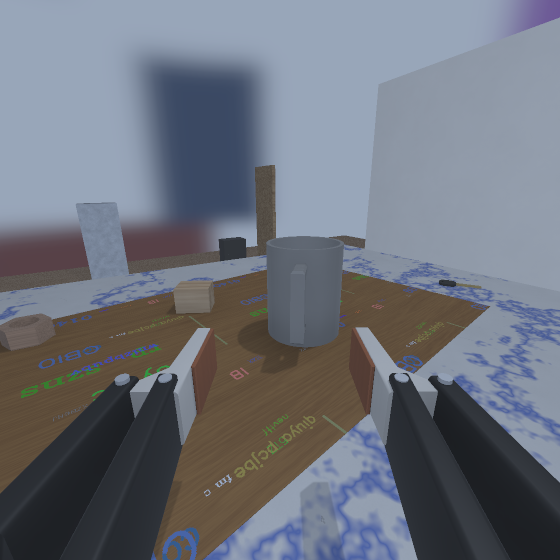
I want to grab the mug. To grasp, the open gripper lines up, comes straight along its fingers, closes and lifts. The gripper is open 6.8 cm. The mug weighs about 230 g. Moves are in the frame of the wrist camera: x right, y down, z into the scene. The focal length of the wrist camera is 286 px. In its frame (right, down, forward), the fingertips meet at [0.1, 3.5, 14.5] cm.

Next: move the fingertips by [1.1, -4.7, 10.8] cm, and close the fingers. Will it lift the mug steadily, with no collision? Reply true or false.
true

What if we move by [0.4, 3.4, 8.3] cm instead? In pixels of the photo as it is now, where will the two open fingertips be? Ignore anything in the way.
[244, 366] and [329, 366]

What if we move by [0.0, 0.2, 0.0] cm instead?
[215, 352] and [350, 351]

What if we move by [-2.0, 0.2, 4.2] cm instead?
[198, 336] and [303, 335]

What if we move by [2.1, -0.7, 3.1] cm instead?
[261, 324] and [372, 324]

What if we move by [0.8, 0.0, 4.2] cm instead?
[243, 333] and [347, 333]

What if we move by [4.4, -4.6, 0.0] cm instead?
[302, 257] and [437, 256]

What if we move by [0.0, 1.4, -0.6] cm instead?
[212, 381] and [352, 380]

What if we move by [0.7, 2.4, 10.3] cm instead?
[250, 348] and [328, 347]
